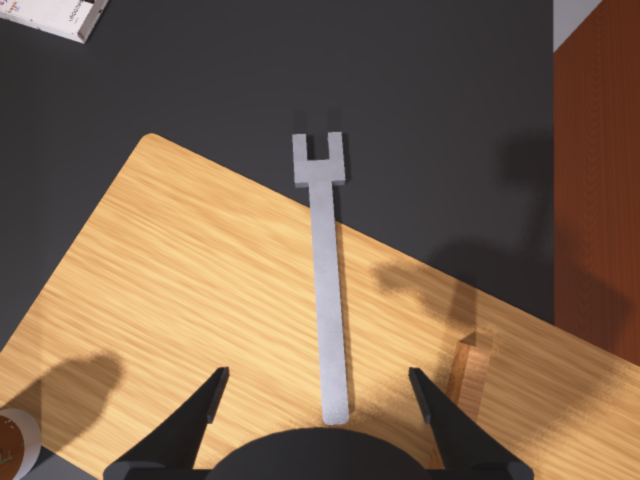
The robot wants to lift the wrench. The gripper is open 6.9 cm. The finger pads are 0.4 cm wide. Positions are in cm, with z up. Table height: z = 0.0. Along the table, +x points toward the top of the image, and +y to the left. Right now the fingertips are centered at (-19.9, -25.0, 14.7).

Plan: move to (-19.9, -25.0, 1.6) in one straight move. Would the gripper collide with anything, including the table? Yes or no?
No
